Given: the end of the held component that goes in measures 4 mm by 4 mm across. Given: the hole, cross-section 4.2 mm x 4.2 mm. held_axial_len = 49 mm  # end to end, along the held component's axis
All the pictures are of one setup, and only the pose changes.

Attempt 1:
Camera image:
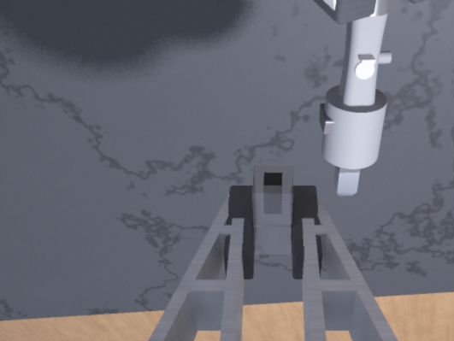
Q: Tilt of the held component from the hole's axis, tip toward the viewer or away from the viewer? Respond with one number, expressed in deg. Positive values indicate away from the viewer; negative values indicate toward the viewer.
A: -8
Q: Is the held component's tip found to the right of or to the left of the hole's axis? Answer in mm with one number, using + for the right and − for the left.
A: 16
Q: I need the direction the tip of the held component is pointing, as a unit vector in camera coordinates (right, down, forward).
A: [-0.01, 0.78, 0.62]
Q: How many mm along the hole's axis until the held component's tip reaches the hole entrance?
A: 6 mm

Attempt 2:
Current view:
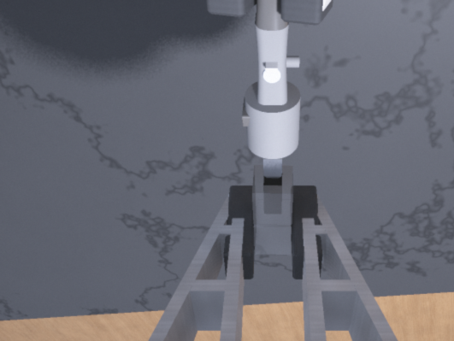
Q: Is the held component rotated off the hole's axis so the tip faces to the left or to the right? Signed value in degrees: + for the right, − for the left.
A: 0
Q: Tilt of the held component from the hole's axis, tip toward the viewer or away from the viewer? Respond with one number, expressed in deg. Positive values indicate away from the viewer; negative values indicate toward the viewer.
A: 0
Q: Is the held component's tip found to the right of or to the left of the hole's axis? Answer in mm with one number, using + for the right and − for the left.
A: 0
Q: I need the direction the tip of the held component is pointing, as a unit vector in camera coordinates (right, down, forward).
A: [0.00, 0.68, 0.73]
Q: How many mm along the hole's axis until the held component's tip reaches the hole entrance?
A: 2 mm

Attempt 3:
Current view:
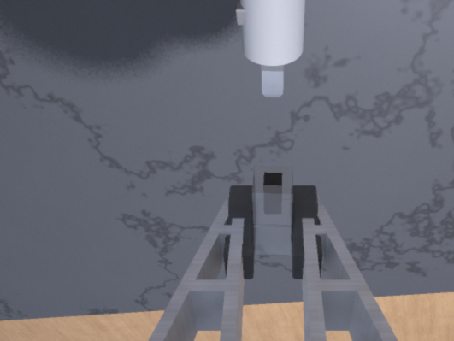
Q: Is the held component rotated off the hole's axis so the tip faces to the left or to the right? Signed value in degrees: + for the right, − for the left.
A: 0
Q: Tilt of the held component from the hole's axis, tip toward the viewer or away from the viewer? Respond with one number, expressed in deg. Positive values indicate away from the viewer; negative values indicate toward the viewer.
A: 0
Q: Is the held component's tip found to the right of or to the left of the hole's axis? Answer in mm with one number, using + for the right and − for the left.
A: 0
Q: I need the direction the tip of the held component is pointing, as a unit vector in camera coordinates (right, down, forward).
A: [0.00, 0.68, 0.73]
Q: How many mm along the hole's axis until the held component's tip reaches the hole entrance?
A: 23 mm
